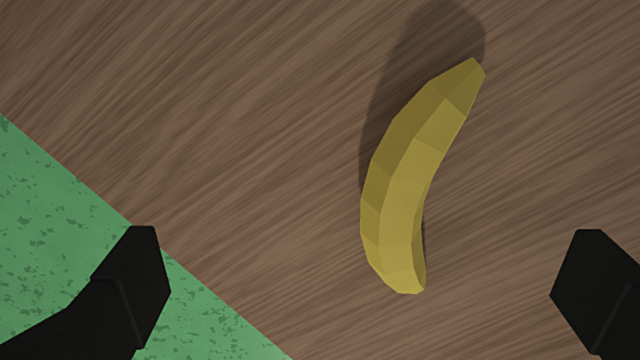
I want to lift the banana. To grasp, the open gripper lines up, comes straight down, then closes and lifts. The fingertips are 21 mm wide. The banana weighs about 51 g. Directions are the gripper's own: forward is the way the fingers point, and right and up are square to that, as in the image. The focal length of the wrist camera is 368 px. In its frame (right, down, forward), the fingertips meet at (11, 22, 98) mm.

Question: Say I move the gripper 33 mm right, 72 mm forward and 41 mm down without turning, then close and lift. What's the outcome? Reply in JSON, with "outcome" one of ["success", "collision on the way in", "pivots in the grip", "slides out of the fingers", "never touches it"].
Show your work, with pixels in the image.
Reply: Open fingertips: (304, 226) and (520, 228)
Their height above the table: 8 mm
Way in: clear.
The fingers overlap it by 17 mm from their tips.
Width at the pads: 34 mm
Once gripped, the pads press on it head-on.
Weight: about 51 g
Center of mass: (405, 199), 18 mm horizontally from the middle of where it's gripped
The pads can hold that.
Answer: {"outcome": "success"}

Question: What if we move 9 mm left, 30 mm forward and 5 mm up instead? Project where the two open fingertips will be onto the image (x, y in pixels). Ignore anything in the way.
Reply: (168, 188) and (487, 190)
